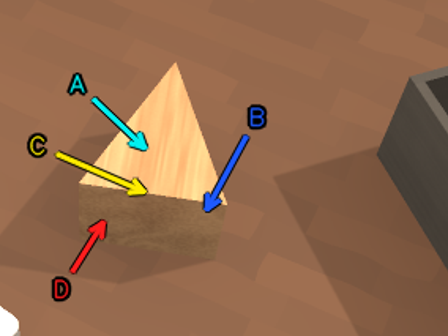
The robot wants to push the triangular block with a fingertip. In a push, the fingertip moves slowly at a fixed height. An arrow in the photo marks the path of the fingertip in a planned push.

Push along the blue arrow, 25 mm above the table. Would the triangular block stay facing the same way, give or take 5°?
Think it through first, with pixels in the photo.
The push goes from (245, 137) to (207, 209).
In the photo, it goes mostly down.
The center of mass is at (157, 177). Projected to the push's height, it's at (158, 166).
The push's line passes right of the center of mass.
Pushing down, right of the center of mass, turns it clockwise.
Answer: No.
